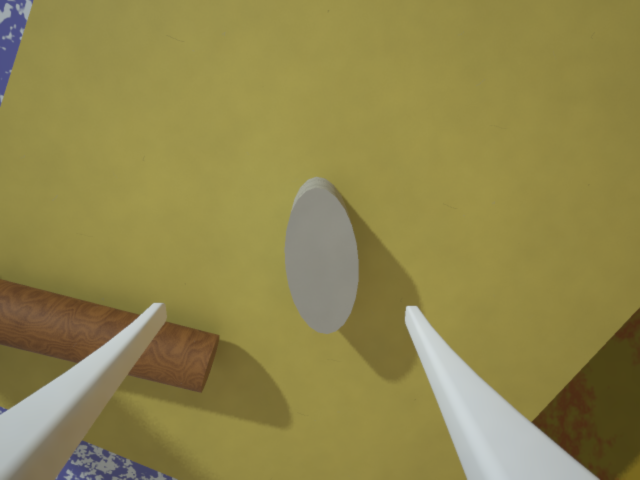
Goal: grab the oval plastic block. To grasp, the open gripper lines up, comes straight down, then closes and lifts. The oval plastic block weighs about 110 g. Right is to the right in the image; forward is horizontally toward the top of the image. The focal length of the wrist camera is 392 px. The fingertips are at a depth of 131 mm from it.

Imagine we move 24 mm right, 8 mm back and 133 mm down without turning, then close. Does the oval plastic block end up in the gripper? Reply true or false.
true
